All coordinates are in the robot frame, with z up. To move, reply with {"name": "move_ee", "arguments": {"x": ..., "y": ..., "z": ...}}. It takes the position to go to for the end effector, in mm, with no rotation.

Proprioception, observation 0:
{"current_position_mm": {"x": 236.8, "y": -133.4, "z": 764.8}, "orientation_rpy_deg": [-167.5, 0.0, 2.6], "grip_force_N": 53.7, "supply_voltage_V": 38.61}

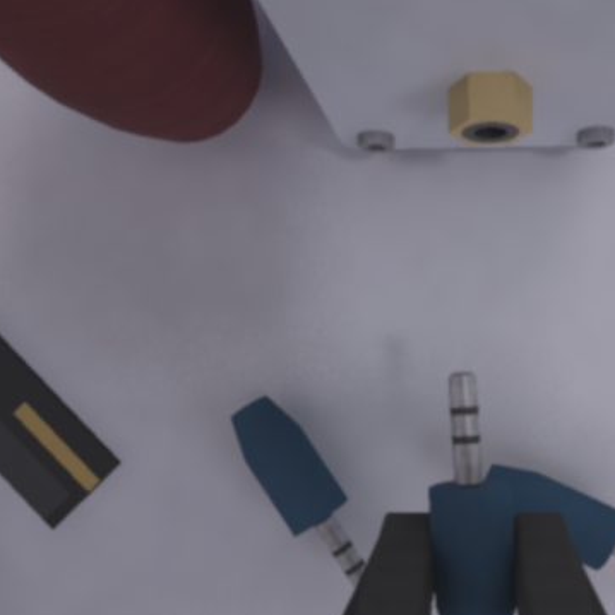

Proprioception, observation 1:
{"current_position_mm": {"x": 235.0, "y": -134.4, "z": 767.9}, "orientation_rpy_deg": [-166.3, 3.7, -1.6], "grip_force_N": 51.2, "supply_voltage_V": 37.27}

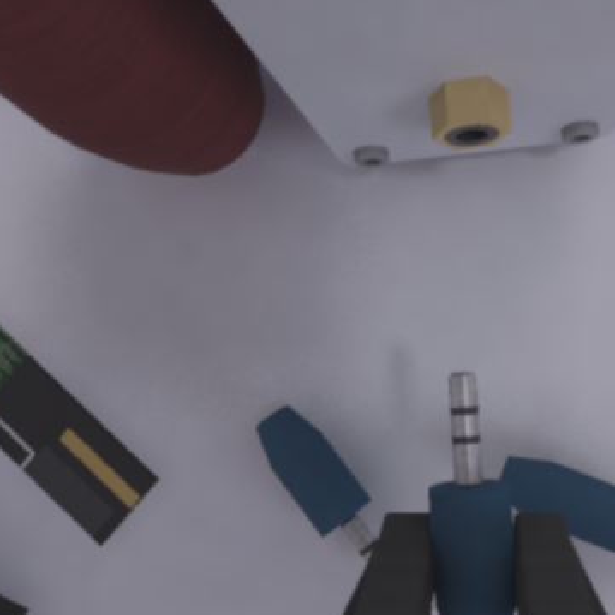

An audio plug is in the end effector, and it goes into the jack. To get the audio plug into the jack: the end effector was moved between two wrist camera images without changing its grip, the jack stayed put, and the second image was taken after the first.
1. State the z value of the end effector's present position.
767.9

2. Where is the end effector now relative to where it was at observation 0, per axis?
{"x": -1.8, "y": -1.0, "z": 3.1}

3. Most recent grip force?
51.2 N
